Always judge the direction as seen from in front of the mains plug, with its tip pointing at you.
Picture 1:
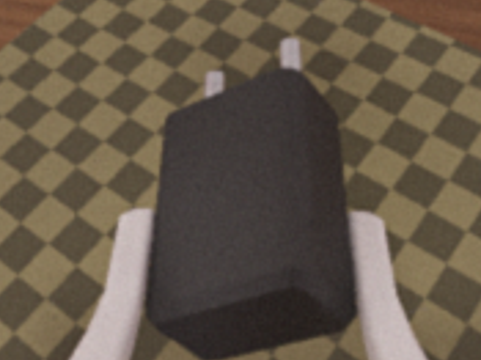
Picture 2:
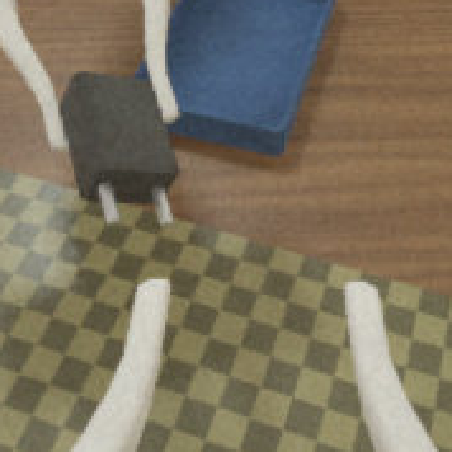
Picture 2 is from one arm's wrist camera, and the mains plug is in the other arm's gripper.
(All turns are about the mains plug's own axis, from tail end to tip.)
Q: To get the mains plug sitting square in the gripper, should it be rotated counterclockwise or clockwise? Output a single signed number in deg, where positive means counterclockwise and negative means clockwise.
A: +31.8
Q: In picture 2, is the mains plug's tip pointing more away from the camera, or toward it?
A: toward
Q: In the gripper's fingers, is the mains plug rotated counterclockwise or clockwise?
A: clockwise
